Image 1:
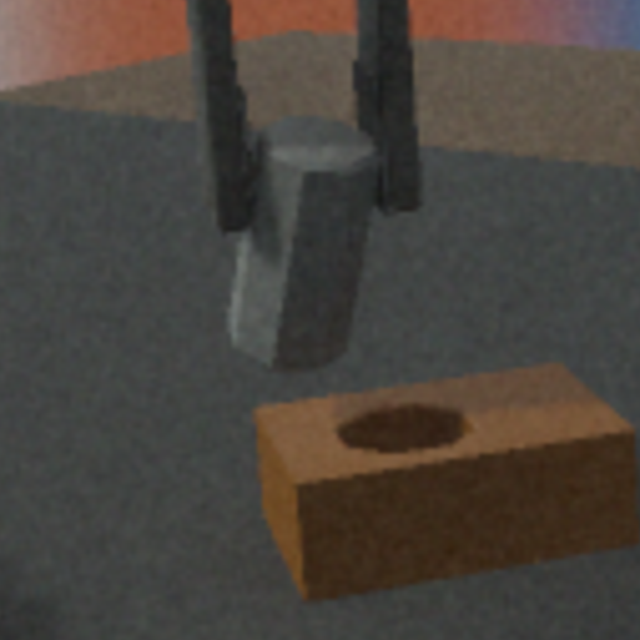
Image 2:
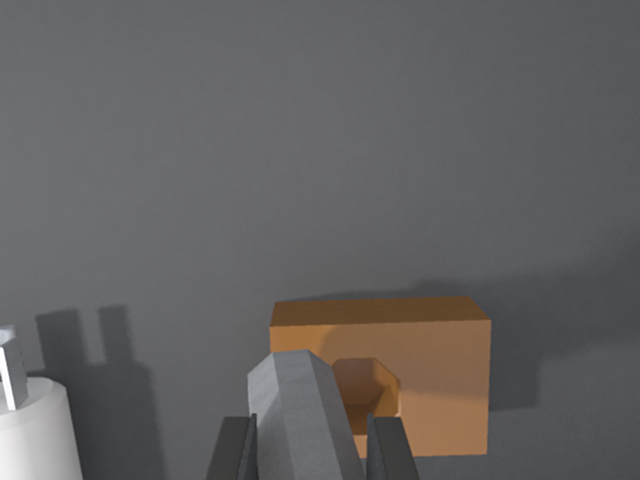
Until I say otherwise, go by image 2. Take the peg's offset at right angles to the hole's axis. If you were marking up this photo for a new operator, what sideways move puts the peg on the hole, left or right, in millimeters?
Right, 15 mm
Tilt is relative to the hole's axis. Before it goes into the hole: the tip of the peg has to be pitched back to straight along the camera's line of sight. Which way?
Away from the lens
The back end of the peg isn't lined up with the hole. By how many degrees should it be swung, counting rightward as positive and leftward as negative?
-9°
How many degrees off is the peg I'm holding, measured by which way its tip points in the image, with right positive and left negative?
-9°
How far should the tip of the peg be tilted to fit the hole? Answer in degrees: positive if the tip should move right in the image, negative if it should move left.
+9°
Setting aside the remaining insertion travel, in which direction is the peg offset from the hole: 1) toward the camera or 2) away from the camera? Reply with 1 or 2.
1
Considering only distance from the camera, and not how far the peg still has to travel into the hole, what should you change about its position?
Move it farther from the camera
